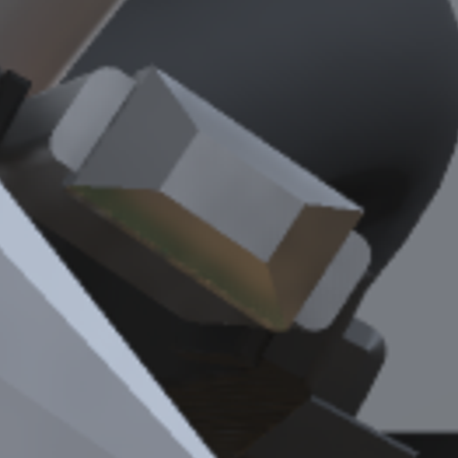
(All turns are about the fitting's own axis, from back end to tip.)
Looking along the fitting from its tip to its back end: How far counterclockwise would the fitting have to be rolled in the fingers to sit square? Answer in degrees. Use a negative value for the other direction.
+5
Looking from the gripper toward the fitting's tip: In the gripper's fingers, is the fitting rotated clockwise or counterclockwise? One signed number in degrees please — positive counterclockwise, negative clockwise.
+5
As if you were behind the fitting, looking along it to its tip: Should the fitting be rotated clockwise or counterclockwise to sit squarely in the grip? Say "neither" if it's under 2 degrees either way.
clockwise
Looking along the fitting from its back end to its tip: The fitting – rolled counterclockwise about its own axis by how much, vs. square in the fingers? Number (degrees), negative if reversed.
+5
